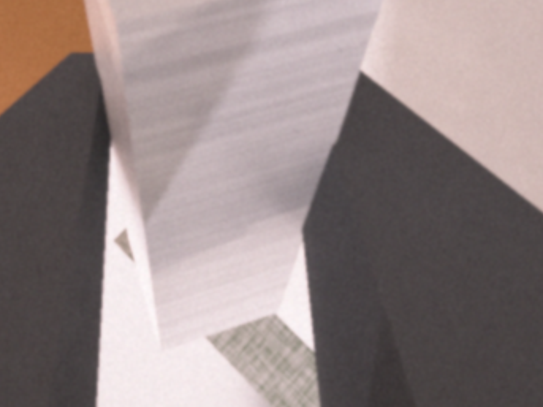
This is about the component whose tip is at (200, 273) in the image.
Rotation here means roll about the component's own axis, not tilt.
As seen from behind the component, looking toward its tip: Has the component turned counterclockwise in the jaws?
yes
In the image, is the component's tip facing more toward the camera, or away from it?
away
